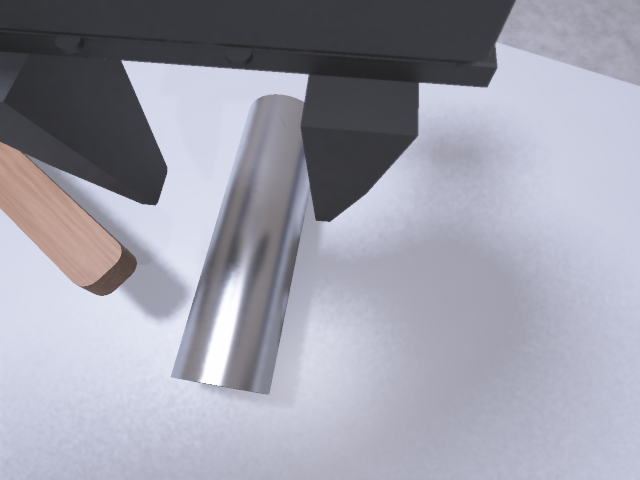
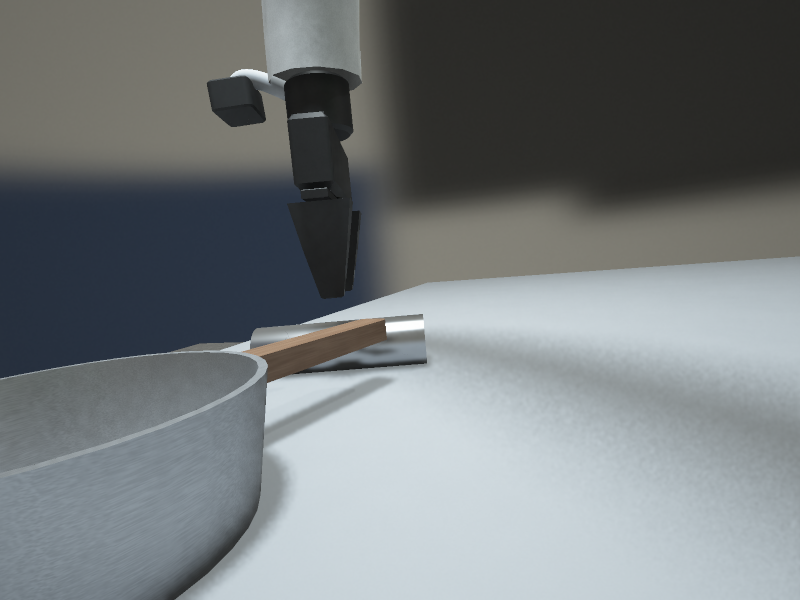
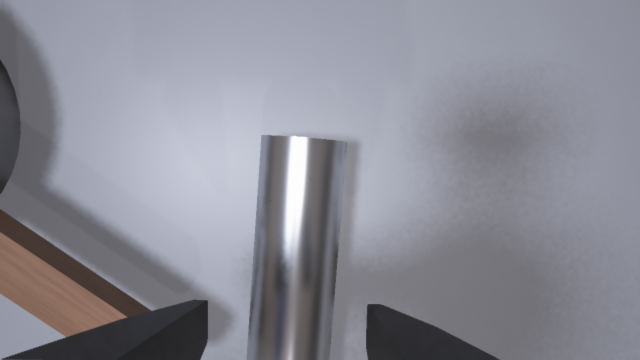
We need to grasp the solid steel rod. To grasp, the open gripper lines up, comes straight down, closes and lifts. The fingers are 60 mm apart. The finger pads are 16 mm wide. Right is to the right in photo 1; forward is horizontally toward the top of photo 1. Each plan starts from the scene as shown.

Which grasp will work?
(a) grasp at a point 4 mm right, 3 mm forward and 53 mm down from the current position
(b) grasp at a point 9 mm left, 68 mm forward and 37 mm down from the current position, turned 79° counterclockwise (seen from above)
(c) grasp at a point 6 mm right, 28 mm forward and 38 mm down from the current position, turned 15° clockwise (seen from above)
(a)

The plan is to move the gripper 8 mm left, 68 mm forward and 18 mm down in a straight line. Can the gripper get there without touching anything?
Yes
